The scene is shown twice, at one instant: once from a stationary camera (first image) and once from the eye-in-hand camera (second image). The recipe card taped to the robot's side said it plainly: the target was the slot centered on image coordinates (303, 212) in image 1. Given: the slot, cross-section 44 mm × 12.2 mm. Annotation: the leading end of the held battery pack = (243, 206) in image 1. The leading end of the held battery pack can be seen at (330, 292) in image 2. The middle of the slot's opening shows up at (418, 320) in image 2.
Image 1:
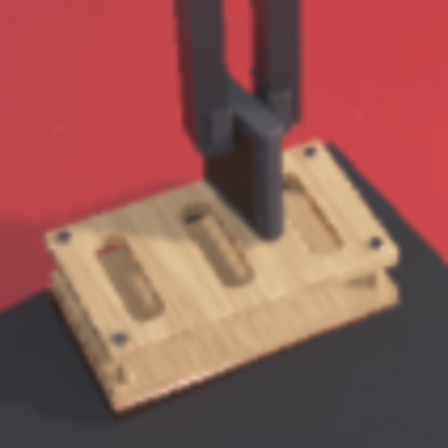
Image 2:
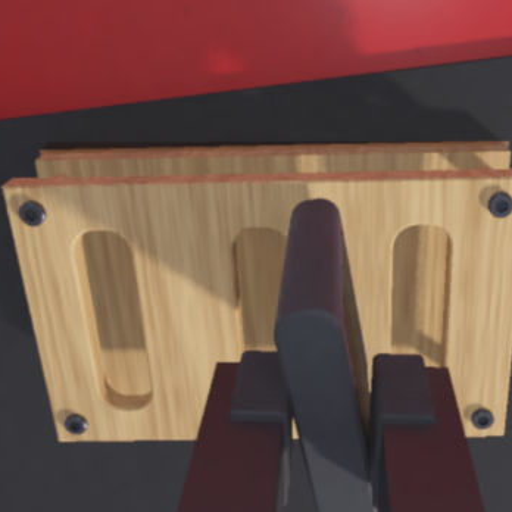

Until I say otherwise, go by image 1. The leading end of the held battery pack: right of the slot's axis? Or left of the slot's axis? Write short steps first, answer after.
Leading end at (243, 206), slot at (303, 212)
Gap along the axis ≈ 3.9 mm
Pushed straight in, it lands at (243, 214)
Its miss has a component of 59.8 px left
Scale that way ≈ 2.83 px/mm
Offset = 59.8 / 2.83 = 21.1 mm
Final answer: left

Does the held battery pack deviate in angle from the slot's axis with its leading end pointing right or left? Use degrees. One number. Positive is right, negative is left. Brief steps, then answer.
Leading end at (243, 206)
50 mm back along its center line: (239, 102)
If it were straight, that would be at (238, 101)
The difference has a component of 0.5 px right
At about 3.0 px/mm, that's 0.5 / 3.0 = 0.2 mm
Its tail end leans asin(0.2 / 50) = 0° that way
Final answer: 0

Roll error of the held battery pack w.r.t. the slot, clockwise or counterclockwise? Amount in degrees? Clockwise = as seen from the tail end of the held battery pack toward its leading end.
counterclockwise, 9°

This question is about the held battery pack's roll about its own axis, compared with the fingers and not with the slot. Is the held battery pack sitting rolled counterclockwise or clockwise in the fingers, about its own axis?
counterclockwise
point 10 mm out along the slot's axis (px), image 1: (303, 192)
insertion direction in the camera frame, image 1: [0.00, 0.70, 0.71]
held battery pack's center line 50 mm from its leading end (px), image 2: (329, 426)
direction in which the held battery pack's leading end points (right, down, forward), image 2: [0.01, -0.48, 0.88]
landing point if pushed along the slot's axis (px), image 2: (330, 285)
